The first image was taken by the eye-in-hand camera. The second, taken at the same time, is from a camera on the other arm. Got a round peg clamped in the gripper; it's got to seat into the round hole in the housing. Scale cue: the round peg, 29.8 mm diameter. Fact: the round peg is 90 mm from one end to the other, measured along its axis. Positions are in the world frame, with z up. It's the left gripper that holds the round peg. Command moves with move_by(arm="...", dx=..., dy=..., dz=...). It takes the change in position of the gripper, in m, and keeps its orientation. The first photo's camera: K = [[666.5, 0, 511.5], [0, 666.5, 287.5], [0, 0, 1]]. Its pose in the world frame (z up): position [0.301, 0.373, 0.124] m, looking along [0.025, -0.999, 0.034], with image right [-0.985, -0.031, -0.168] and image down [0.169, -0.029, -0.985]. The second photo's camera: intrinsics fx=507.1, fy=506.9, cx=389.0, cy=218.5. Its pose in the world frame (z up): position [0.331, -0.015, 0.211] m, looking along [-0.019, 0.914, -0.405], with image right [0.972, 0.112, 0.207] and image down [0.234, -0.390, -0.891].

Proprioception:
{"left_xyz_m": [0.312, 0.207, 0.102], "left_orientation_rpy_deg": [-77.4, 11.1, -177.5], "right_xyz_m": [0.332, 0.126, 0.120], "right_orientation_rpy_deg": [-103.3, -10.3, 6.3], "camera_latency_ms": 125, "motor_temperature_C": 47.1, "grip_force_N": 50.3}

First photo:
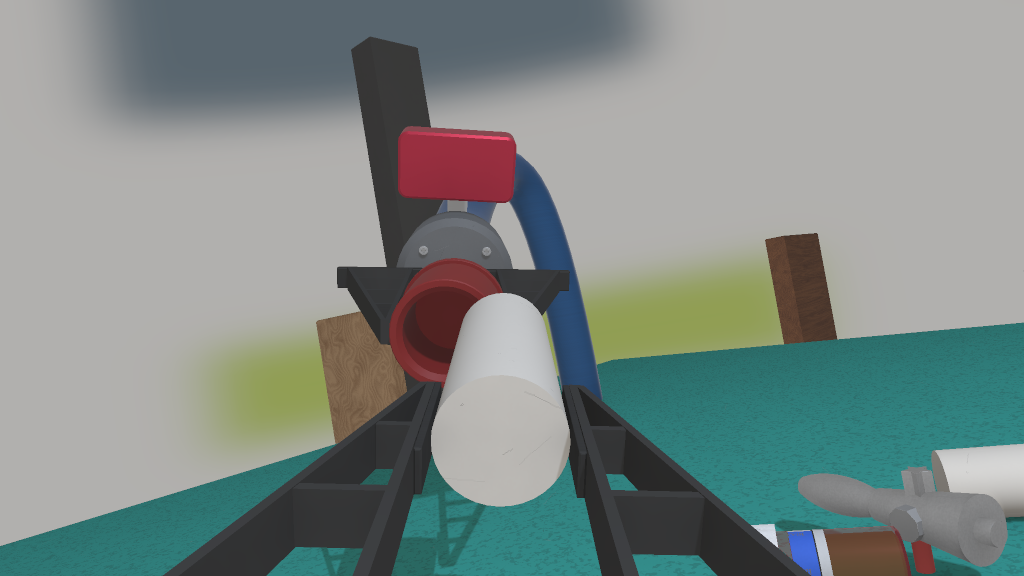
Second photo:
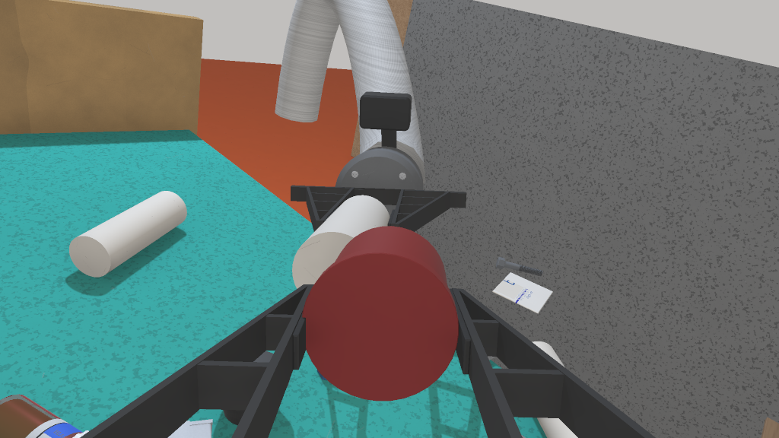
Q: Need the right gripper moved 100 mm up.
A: move_by(arm="right", dx=0.000, dy=0.000, dz=0.100)
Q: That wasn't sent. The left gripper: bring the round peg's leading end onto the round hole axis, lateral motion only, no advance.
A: move_by(arm="left", dx=0.020, dy=0.001, dz=0.003)
